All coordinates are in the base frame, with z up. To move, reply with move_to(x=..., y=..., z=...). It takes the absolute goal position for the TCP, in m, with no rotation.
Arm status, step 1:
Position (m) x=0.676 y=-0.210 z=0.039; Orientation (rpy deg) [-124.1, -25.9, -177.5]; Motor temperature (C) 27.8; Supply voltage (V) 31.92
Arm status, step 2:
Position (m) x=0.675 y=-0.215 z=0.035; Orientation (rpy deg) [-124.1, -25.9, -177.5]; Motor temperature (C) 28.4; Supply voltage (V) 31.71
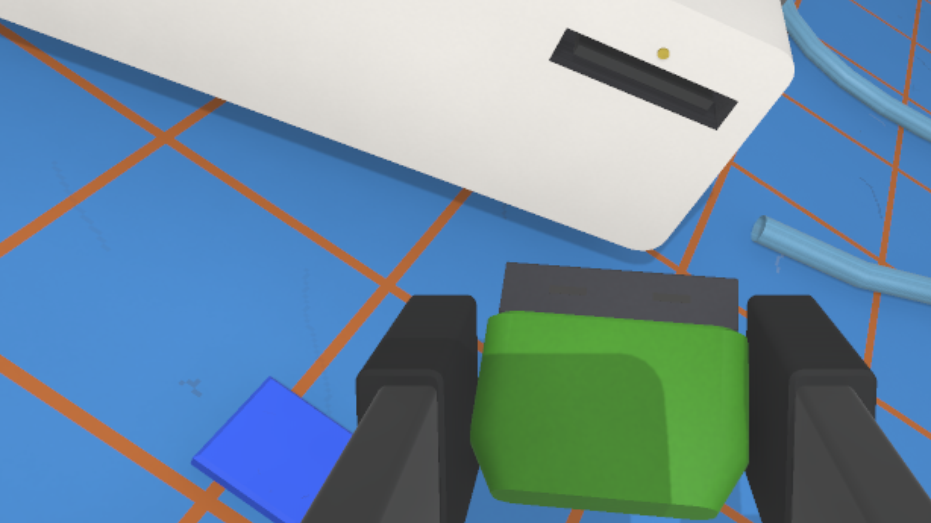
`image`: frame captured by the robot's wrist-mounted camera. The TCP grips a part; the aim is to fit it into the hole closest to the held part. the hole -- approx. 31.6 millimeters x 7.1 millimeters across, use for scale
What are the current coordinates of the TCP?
x=0.675 y=-0.215 z=0.035

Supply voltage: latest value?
31.71 V

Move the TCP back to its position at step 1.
move_to(x=0.676, y=-0.210, z=0.039)
